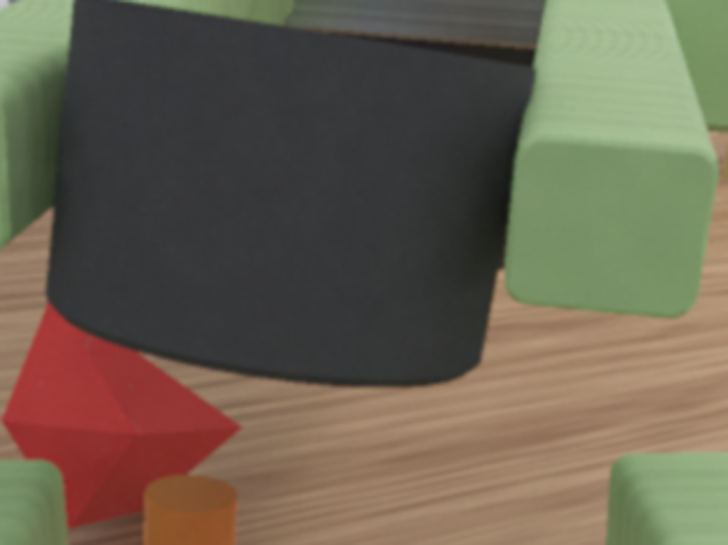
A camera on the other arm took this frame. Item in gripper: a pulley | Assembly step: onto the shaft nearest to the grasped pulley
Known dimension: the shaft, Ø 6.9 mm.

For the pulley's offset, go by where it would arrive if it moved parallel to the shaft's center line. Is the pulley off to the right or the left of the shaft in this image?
The right

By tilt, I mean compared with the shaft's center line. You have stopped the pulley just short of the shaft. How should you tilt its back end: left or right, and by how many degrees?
Left, 4.6°

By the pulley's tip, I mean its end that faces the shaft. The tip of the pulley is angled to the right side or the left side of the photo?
It is angled to the left side.

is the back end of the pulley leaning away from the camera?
yes

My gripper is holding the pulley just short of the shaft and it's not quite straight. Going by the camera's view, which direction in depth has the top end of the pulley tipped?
Away from the camera

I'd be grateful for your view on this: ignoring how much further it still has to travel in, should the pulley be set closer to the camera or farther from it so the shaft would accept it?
closer
